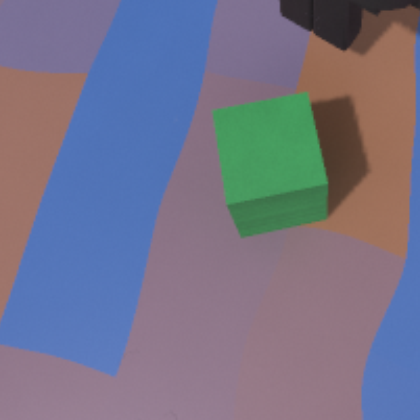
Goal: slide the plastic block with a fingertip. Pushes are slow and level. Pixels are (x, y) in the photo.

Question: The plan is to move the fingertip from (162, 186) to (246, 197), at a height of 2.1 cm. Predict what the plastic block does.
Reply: It slides, and turns counterclockwise by about 40° (seen from above).
